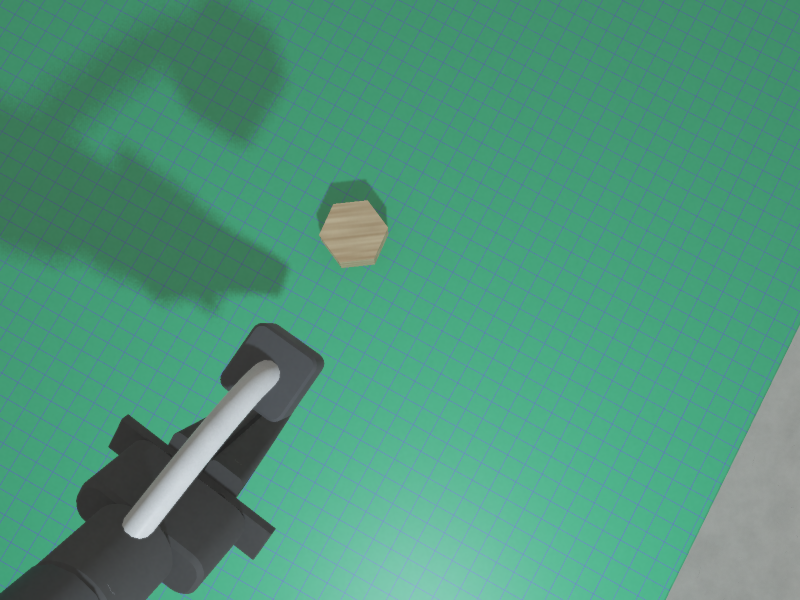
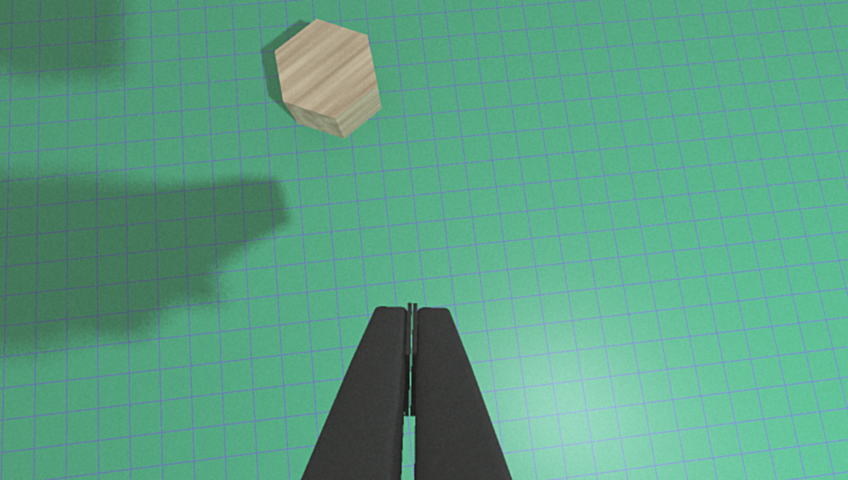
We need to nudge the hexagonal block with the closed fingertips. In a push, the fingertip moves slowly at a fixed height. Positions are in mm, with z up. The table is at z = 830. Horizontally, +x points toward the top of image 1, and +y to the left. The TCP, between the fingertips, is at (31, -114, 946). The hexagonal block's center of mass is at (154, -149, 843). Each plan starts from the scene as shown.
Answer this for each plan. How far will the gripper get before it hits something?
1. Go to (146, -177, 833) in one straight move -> About 143 mm
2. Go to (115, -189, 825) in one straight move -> About 152 mm
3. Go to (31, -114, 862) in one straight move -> All the way
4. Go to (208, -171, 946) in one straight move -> All the way
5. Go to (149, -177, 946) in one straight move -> All the way
